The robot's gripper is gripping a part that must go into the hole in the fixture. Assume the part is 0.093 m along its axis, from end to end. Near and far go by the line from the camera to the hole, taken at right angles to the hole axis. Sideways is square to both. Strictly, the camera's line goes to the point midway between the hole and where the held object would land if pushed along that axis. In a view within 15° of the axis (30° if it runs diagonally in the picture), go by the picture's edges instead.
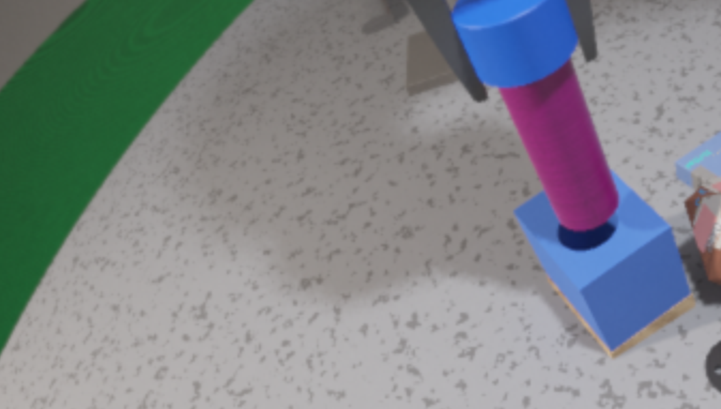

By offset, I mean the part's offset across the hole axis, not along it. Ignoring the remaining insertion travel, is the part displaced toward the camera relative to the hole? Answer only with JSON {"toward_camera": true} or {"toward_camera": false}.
{"toward_camera": true}
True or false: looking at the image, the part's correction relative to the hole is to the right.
False
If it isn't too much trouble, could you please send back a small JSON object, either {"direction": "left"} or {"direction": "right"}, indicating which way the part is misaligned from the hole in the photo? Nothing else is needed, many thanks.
{"direction": "right"}
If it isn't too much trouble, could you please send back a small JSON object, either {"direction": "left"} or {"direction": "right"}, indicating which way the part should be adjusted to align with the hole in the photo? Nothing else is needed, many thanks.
{"direction": "left"}
